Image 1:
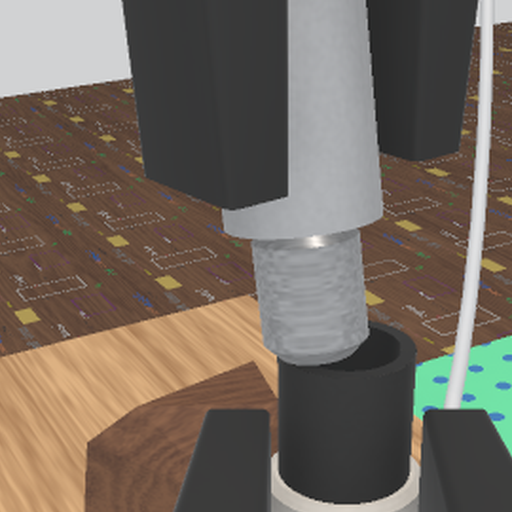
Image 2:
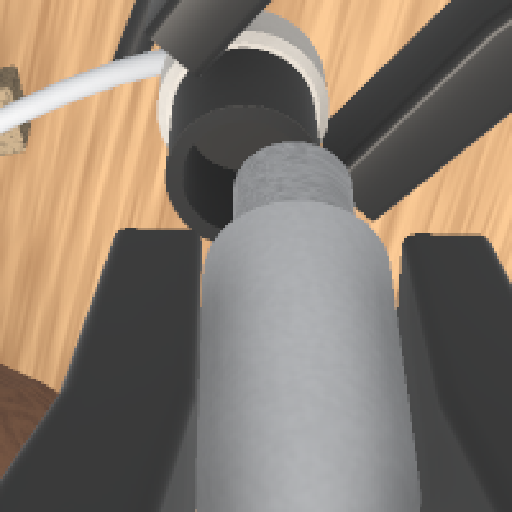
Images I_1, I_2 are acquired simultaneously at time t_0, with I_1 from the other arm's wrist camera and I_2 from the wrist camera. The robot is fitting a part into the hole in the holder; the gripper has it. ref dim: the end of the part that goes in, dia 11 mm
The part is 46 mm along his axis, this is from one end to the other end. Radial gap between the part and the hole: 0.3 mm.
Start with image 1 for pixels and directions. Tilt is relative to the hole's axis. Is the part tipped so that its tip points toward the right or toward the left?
Its tip points toward the right.
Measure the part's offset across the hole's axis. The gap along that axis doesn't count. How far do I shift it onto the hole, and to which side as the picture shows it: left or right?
3.1 mm to the right
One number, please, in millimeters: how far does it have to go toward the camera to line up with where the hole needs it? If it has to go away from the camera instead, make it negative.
-3.2 mm
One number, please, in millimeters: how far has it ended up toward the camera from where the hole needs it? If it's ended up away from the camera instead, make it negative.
+3.2 mm
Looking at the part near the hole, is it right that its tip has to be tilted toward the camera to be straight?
No
